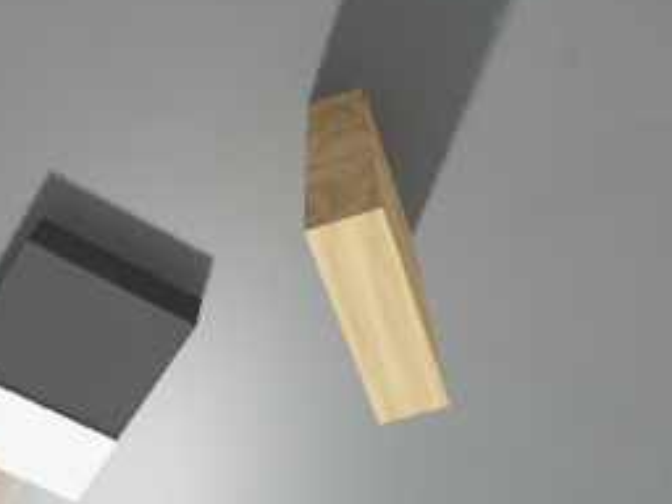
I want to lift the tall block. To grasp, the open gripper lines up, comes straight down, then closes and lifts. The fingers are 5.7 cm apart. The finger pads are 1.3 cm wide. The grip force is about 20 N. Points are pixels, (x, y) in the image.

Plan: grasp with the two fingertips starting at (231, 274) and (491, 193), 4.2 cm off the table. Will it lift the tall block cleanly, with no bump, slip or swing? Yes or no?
Yes
